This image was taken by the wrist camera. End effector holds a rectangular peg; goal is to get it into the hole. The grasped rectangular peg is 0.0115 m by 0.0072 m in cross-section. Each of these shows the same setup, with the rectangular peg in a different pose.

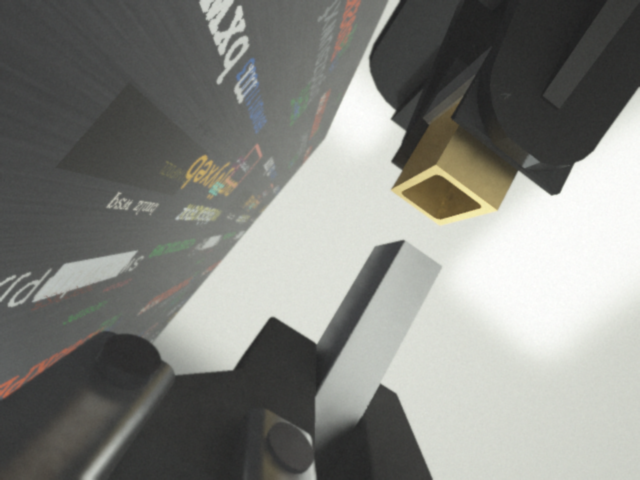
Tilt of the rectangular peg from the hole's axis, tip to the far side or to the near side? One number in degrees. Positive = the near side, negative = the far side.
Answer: 0
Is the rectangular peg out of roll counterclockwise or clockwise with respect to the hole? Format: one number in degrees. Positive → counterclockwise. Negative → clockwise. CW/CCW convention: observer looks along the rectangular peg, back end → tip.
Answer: 0
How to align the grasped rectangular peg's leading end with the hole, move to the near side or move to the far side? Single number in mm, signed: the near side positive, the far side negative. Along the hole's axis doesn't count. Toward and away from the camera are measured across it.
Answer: 0.0
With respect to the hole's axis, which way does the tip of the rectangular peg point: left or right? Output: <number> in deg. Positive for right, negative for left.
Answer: 0
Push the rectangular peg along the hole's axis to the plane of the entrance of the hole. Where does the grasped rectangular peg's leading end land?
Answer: [438, 199]

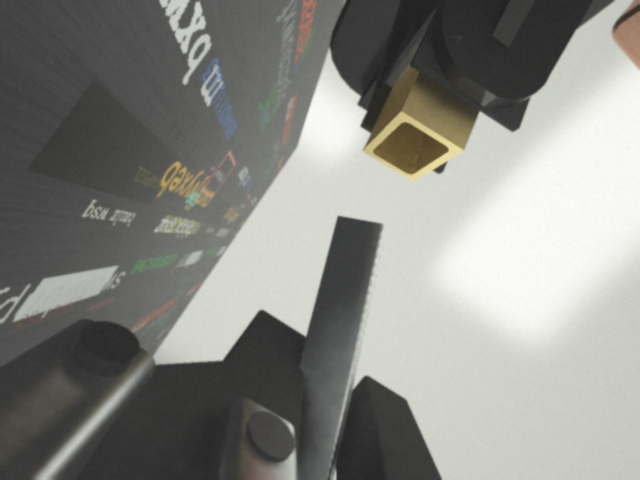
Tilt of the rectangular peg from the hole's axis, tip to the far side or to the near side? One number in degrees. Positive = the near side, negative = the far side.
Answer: -3
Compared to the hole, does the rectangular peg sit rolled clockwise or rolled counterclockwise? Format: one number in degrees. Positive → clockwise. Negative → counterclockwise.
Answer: -25
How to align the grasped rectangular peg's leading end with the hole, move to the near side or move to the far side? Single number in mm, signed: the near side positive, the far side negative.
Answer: 1.9
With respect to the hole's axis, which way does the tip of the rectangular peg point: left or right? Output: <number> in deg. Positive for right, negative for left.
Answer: -10
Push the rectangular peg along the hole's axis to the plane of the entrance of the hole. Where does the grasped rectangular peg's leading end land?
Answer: [397, 153]

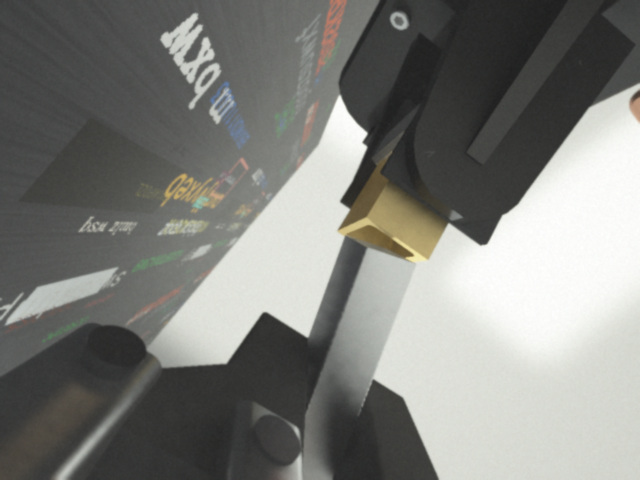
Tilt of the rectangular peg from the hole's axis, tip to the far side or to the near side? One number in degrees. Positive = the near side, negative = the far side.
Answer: 19
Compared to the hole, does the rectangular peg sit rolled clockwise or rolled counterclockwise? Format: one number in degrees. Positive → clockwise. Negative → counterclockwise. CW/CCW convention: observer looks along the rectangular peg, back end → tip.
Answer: 2
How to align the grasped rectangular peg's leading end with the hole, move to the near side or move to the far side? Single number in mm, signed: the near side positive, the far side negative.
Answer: -10.4
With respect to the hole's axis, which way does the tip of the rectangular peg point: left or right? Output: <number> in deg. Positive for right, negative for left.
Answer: -10
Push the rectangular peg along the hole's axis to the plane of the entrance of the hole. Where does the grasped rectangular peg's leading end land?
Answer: [390, 227]

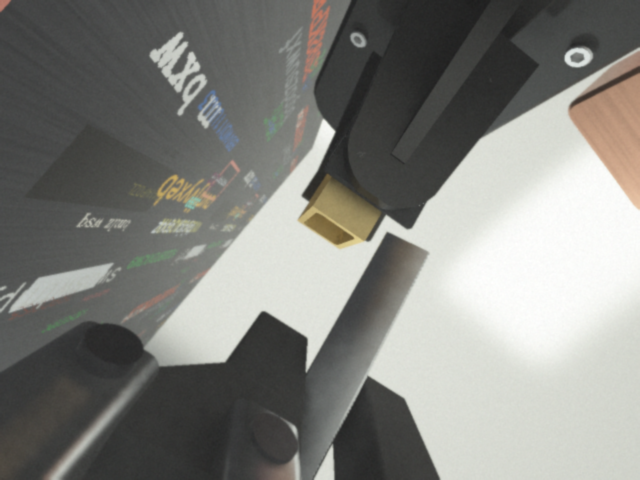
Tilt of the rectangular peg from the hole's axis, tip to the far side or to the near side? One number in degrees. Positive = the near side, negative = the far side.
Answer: -5
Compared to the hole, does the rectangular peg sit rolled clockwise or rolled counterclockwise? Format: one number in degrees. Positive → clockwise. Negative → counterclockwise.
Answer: -23
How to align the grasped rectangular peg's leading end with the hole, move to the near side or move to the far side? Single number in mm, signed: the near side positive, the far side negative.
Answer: -13.1
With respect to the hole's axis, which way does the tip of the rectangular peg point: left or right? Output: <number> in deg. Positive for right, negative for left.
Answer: 0
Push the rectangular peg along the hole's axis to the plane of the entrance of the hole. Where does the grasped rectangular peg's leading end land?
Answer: [405, 251]

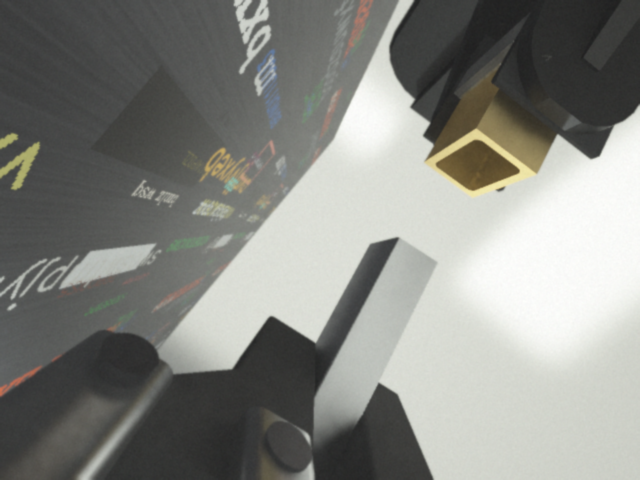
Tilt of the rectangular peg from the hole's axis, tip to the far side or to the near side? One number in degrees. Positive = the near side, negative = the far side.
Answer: 1
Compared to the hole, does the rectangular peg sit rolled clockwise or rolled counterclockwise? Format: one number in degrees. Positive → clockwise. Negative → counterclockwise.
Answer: 1
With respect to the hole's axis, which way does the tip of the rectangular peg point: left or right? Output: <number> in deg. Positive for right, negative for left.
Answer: -2
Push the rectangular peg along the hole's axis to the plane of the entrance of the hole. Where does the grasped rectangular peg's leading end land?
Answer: [455, 158]

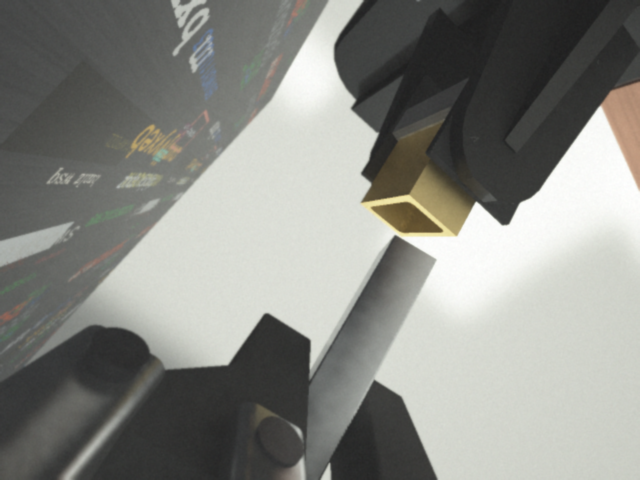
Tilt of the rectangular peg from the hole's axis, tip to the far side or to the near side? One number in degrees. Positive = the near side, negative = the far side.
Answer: -4
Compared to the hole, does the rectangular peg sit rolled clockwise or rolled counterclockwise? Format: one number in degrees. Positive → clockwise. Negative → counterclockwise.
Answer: -24
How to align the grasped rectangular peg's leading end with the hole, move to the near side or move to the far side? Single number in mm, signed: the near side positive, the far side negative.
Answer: -4.4
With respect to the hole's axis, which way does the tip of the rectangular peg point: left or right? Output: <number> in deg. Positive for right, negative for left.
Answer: 0
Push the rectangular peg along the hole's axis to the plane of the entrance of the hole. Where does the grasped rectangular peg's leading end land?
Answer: [426, 219]

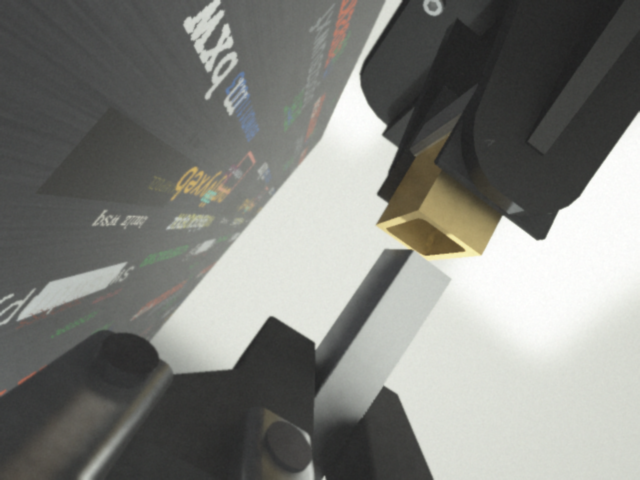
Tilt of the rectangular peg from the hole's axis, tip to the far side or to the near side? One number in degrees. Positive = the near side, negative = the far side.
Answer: 5
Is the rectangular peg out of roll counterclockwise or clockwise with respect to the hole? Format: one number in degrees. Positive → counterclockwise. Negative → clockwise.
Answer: 1
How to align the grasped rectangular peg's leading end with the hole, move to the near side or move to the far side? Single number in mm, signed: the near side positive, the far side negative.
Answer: -2.1
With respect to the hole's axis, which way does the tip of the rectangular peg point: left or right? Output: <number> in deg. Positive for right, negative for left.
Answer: 4
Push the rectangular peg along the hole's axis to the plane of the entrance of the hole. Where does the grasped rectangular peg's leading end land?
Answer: [429, 237]

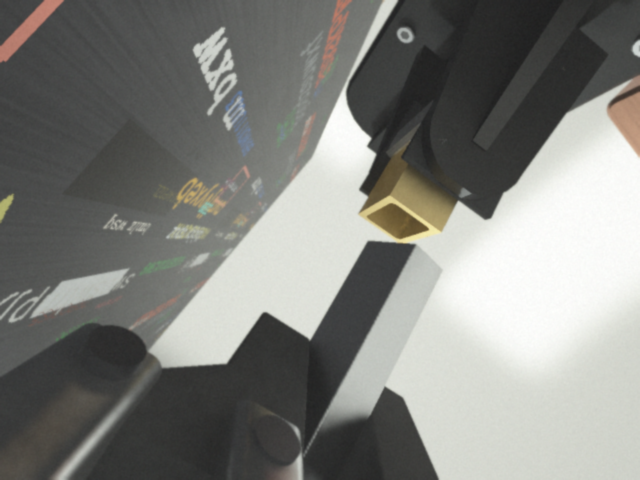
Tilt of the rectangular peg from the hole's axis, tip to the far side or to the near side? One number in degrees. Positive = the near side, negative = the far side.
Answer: 0
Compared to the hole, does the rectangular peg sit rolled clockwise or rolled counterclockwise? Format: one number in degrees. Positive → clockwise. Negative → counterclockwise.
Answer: 19
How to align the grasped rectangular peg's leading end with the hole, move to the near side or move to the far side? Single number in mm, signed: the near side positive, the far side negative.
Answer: -10.4
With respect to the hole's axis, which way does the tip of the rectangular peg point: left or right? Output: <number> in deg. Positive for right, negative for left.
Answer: 0
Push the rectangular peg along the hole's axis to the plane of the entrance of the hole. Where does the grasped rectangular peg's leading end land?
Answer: [427, 211]
